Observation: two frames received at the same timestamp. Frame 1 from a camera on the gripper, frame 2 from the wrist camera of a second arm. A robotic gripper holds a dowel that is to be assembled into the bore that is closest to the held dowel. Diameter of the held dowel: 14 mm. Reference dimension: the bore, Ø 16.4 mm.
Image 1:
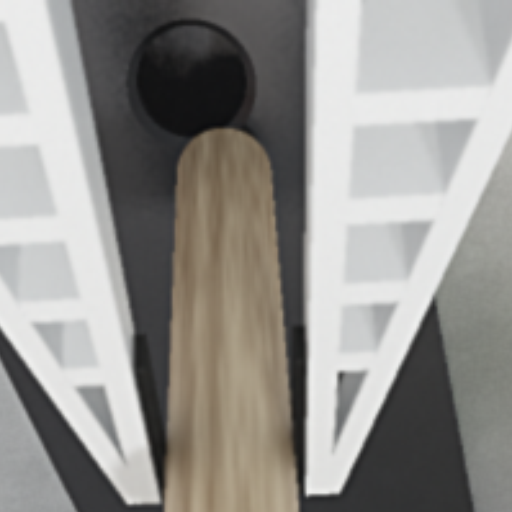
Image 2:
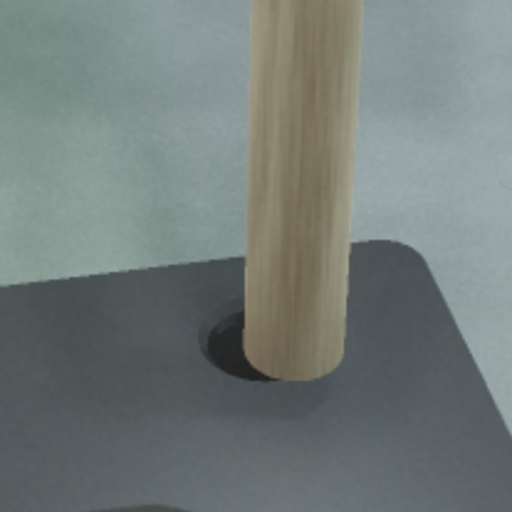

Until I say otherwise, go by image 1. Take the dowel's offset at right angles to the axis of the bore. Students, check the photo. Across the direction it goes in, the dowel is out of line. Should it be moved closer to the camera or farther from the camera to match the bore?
Closer

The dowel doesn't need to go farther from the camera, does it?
No, it doesn't.

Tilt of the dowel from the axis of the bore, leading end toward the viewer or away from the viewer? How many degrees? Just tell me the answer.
0°

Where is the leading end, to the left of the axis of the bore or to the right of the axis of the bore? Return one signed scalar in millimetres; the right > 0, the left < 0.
+5

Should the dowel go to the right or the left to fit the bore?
It should go to the left.

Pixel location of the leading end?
[224, 174]

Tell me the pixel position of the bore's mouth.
[191, 87]

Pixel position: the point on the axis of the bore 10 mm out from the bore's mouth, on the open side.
[191, 116]

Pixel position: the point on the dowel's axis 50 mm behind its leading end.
[228, 365]

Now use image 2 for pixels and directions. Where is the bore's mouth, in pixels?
[262, 337]

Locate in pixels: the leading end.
[293, 347]

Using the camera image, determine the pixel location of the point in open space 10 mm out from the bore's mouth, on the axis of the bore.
[264, 284]

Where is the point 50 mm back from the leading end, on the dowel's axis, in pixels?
[305, 45]

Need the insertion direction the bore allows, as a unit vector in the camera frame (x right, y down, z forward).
[0.02, 0.83, 0.56]

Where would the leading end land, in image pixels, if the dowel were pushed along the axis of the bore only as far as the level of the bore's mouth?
[292, 385]

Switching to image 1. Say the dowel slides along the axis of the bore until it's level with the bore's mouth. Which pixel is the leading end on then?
[223, 153]
